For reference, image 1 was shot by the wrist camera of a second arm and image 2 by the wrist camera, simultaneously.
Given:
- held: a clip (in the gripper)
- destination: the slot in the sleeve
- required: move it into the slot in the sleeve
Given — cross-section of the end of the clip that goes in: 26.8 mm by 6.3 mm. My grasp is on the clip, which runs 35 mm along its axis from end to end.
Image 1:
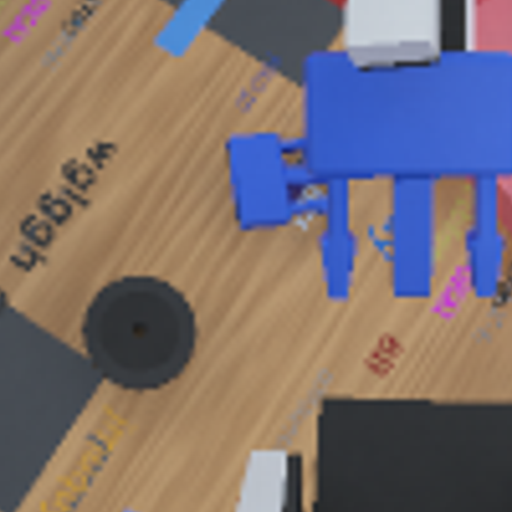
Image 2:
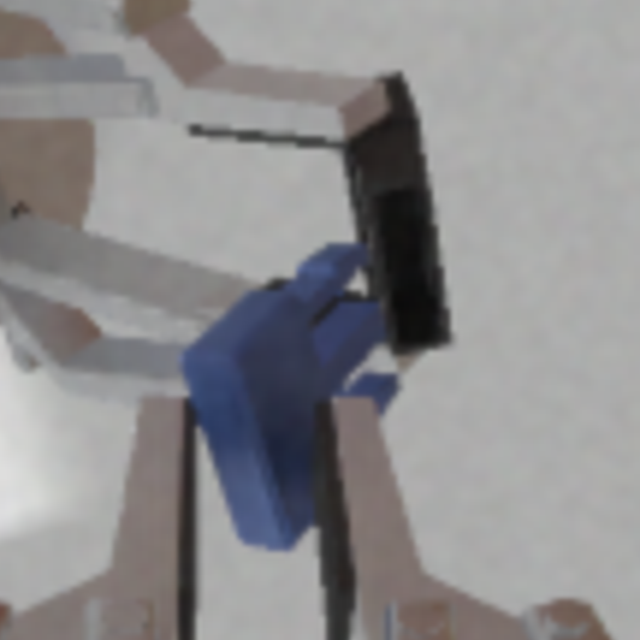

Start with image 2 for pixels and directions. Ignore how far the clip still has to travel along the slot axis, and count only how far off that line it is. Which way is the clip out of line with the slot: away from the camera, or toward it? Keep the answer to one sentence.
It is out of line toward the camera.

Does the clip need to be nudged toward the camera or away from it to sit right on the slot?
Away from it

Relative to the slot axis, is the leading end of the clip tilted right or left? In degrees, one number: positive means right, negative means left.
34
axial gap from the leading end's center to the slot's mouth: 15.7 mm

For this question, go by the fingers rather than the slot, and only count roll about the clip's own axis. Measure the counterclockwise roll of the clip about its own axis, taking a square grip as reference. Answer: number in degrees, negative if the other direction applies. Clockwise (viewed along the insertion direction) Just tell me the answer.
21
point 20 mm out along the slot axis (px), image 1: (428, 280)

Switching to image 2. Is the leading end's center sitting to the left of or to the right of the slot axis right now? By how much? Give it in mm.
left, 8.0 mm

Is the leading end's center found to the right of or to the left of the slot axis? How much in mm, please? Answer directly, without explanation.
left, 8.0 mm
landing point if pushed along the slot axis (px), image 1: (407, 395)
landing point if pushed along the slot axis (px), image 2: (355, 264)

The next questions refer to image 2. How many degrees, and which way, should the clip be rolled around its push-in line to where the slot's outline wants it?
5° clockwise.

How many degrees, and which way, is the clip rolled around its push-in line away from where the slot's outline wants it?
5° counterclockwise.
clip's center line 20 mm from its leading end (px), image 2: (294, 394)
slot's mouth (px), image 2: (409, 269)
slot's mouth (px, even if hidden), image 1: (424, 407)
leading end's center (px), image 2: (365, 317)
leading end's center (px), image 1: (411, 291)
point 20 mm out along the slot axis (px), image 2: (428, 336)
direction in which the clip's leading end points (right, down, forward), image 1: [0.00, 0.98, 0.17]
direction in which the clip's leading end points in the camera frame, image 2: [0.55, -0.36, 0.75]

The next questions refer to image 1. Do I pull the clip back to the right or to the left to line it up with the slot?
right

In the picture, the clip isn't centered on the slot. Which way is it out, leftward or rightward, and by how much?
Leftward, 2.6 mm
